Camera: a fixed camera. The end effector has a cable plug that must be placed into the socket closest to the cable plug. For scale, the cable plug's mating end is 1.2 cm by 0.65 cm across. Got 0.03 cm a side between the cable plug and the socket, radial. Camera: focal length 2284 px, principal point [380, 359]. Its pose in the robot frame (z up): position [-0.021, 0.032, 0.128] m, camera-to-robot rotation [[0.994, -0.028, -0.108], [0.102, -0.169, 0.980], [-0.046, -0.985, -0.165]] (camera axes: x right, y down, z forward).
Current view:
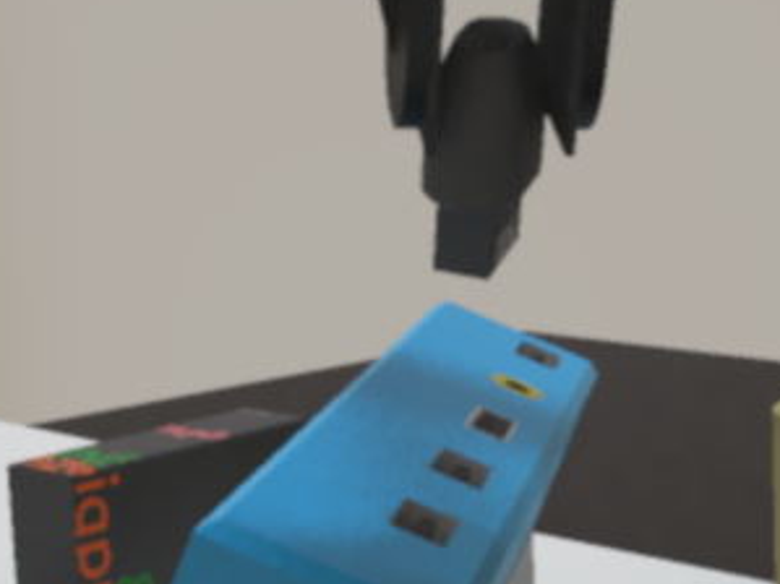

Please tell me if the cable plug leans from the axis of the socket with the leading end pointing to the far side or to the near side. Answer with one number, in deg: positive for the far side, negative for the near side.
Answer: 17
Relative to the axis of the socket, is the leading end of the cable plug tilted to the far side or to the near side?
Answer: far side
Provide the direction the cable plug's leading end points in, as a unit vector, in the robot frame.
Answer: [-0.12, 0.31, -0.94]
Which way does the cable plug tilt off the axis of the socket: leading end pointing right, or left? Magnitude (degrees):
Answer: 16° right
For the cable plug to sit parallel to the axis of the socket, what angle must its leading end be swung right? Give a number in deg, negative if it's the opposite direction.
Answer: -16
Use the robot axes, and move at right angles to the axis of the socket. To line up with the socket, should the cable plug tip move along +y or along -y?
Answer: -y
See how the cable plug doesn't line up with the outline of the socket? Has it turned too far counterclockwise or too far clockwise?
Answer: clockwise
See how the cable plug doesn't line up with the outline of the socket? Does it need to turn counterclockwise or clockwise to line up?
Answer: counterclockwise
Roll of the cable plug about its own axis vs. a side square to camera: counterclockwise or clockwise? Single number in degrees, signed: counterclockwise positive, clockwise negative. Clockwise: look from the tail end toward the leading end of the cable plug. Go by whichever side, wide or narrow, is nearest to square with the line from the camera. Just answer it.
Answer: -15
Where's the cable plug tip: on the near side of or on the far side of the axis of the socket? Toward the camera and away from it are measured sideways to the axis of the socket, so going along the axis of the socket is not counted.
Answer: far side
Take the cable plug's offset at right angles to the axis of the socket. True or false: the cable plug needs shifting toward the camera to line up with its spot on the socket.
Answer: True
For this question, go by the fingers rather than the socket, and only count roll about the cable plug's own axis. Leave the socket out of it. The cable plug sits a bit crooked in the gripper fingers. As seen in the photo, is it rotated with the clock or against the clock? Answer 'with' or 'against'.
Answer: with
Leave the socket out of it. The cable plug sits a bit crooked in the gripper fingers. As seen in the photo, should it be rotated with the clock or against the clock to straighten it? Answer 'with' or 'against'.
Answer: against
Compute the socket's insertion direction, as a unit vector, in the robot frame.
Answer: [-0.41, 0.03, -0.91]
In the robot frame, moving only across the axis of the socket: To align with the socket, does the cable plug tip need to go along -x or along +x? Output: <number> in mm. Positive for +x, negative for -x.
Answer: 6
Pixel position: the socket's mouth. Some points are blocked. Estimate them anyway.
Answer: [425, 522]
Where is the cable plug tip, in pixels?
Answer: [476, 255]
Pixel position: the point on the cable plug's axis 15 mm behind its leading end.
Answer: [485, 131]
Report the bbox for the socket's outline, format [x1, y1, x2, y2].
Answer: [386, 497, 461, 548]
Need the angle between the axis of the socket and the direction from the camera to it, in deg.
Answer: 74
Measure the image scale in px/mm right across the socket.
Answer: 8.8
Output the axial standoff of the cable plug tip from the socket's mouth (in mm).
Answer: 30
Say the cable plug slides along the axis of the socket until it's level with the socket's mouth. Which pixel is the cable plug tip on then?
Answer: [379, 492]
